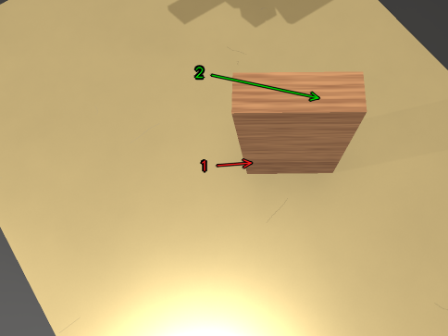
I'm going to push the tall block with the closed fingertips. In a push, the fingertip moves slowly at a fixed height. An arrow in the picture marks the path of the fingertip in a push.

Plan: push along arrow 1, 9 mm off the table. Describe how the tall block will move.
It slides along with almost no turn.
